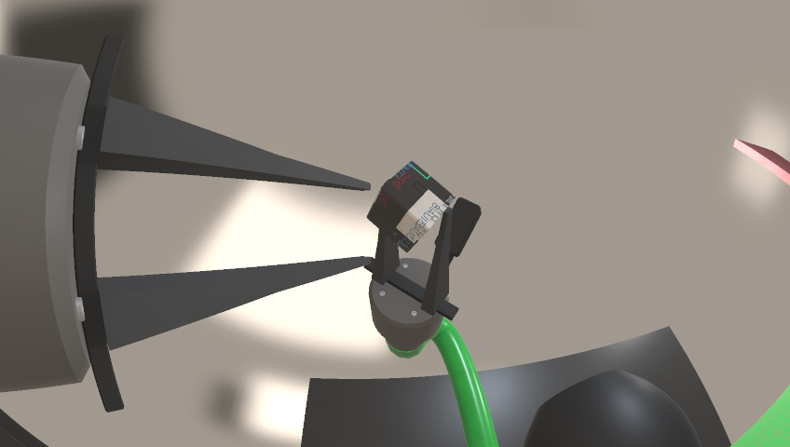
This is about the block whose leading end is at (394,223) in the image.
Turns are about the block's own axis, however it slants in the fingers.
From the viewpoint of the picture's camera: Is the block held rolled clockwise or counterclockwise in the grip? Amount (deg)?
22° clockwise
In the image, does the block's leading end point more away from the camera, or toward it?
Toward
